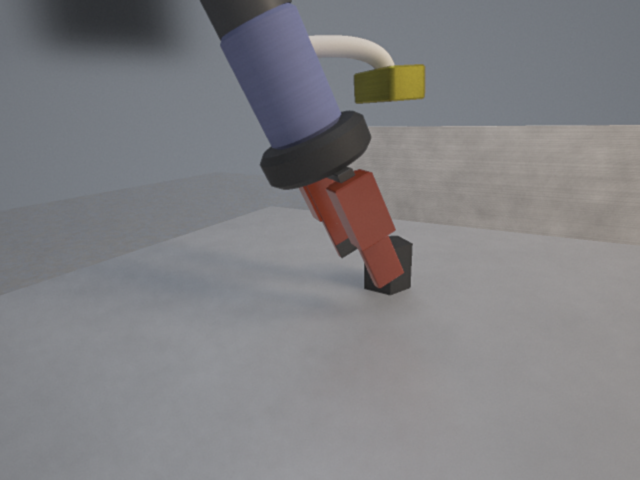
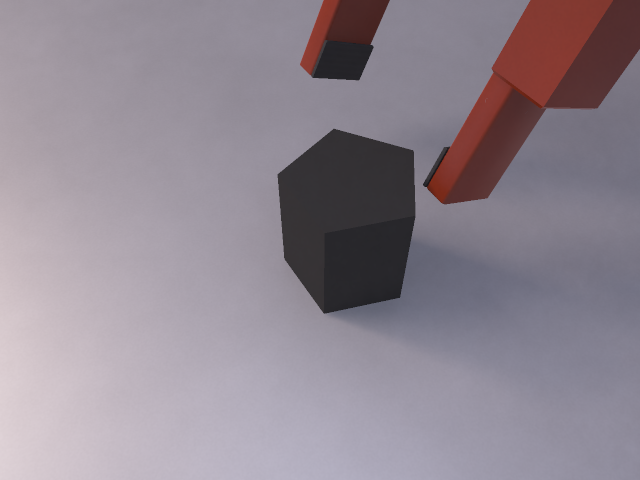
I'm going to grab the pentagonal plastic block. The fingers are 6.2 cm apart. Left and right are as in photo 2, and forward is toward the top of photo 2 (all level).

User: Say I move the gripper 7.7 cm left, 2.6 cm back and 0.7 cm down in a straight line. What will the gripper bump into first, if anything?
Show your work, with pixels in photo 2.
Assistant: Path of the gripper's tip: (387, 126) to (152, 197)
Height above the table: 3.3 cm to 2.6 cm
After 0.4 cm, a finger hits the pentagonal plastic block at (410, 188).
Answer: The pentagonal plastic block
